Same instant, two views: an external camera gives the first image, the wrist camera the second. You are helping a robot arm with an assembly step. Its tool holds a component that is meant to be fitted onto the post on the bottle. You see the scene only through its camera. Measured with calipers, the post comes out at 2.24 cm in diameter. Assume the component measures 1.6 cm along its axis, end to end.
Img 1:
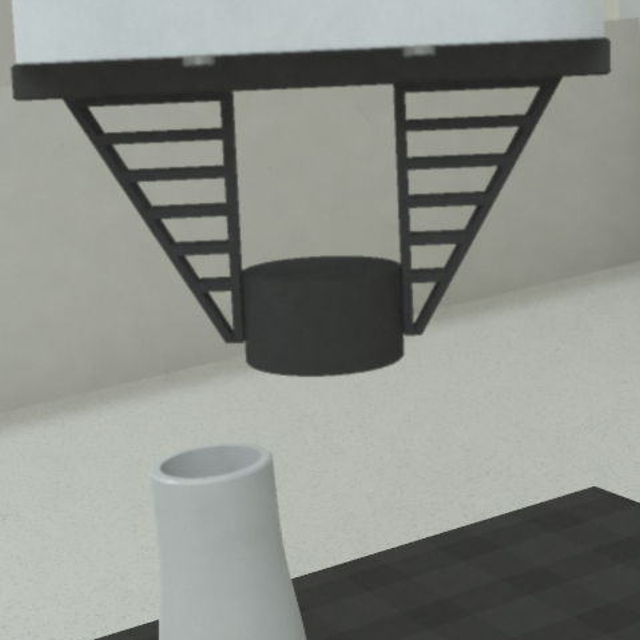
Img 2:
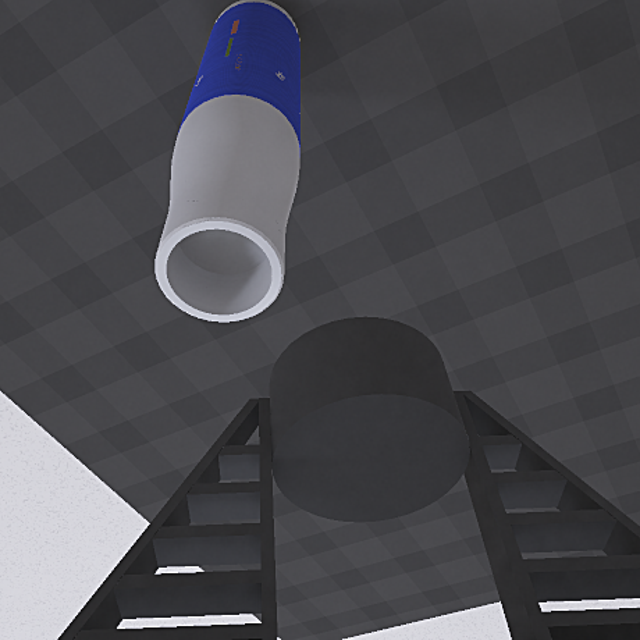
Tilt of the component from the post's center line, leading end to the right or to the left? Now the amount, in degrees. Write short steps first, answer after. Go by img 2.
Leading end at (356, 383)
10 mm back along its center line: (365, 432)
If it were straight, that would be at (361, 432)
The difference has a component of 4.1 px to the right
At about 6.89 px/mm, that's 4.1 / 6.89 = 0.6 mm
Its back end leans asin(0.6 / 10) = 3° that way, so its leading end points to the left
Final answer: Left, 3°
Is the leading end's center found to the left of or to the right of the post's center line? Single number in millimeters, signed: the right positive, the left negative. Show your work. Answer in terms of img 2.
Leading end at (356, 383), post at (219, 274)
Gap along the axis ≈ 18.6 mm
Pushed straight on, it lands at (349, 308)
Its miss has a component of 131.4 px to the right
Scale that way ≈ 5.69 px/mm
Offset = 131.4 / 5.69 = 23.1 mm
Final answer: 23.1
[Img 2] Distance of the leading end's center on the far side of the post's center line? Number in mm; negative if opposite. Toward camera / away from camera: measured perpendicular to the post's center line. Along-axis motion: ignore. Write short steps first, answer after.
Img 2: leading end at (356, 383), post at (219, 274)
Img 1: leading end at (325, 357), post at (210, 461)
Let g be the gap along the axis, d the offset away from img 2's camera, and s the offset to the right in img 2
s ≈ 23.1 mm
In img 2 it looks 13.5 mm out along the axis: 0.6 g + 0.79 d - 0.13 s = 13.5
In img 1 it looks 14.8 mm out along the axis: 0.96 g - 0.28 d - 0.05 s = 14.8
Solving: g = 18.6 mm, d = 6.8 mm
Final answer: 6.8
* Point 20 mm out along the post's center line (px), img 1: (197, 353)
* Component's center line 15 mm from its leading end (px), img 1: (321, 272)
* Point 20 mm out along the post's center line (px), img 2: (206, 352)
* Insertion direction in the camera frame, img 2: [0.03, -0.61, 0.79]
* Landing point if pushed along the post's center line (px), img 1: (336, 461)
